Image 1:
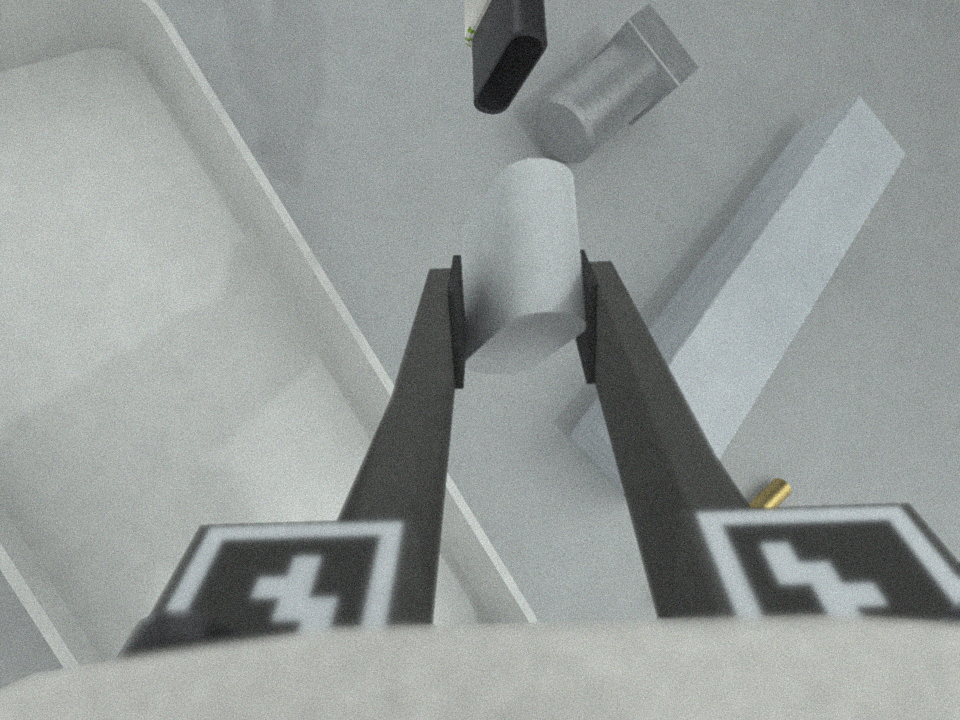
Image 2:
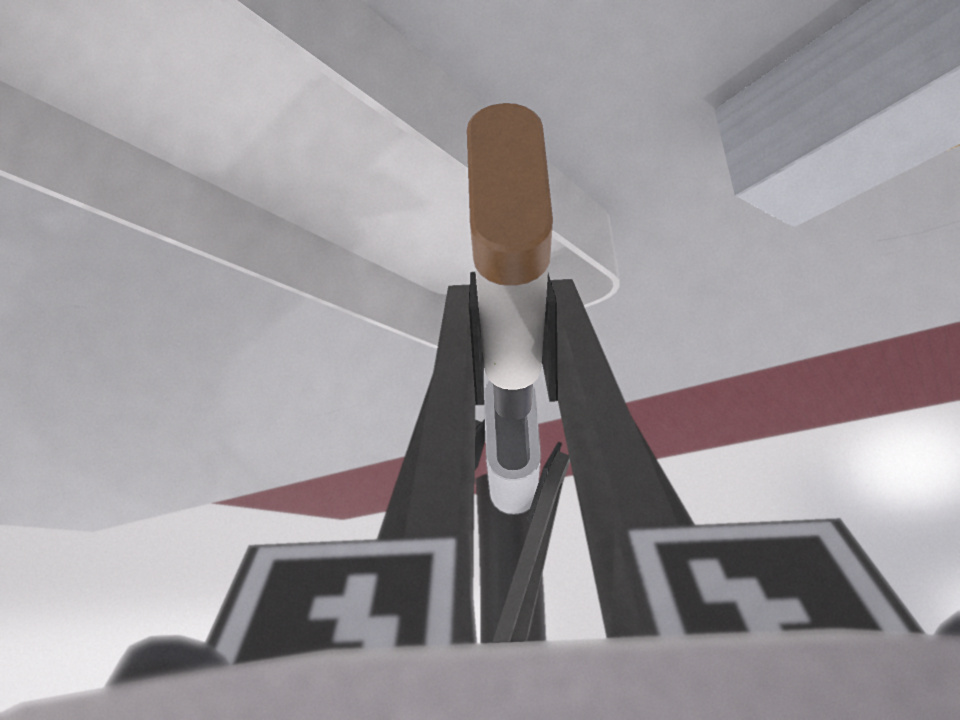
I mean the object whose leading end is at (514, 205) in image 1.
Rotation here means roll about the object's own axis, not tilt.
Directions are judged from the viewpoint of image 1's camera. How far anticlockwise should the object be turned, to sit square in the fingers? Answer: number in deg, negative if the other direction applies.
25
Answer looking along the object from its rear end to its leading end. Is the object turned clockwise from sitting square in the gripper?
Yes
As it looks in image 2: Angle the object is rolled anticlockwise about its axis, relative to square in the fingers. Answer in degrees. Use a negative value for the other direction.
25
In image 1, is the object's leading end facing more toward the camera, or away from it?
Away
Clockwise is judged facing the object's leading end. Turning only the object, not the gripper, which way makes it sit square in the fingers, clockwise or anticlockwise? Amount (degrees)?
25° clockwise
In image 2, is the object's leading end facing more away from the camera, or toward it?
Toward
